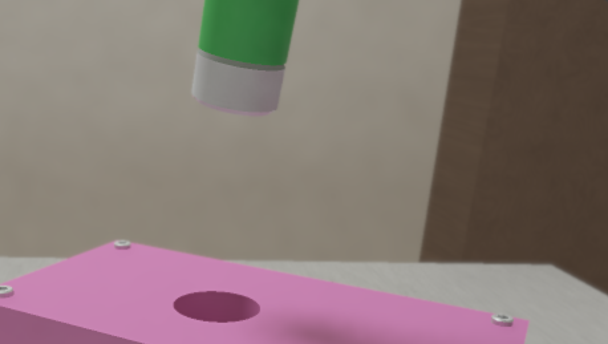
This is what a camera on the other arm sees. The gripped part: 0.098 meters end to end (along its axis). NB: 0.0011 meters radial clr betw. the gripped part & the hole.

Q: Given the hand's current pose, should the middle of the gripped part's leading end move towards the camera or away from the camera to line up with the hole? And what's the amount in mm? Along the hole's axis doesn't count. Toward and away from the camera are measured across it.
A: 0 mm
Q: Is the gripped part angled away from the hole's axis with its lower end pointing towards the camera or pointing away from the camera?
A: away
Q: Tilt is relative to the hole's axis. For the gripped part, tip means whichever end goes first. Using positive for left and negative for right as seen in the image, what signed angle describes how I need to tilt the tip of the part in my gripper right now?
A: -7°
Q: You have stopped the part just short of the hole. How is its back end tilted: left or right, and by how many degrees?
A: Right, 7°
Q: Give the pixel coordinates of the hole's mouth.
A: [216, 305]
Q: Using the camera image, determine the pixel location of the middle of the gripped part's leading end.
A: [233, 104]
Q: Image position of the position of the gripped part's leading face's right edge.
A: [271, 111]
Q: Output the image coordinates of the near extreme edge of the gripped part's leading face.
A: [232, 113]
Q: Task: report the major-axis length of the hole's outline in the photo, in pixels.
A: 87
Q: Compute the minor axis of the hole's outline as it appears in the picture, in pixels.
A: 31
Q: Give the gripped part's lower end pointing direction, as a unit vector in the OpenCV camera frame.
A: [-0.17, 0.85, 0.50]
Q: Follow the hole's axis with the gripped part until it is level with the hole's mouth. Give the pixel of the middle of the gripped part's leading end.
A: [223, 306]
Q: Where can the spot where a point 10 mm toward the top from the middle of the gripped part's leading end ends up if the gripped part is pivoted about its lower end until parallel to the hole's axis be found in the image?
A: [236, 51]
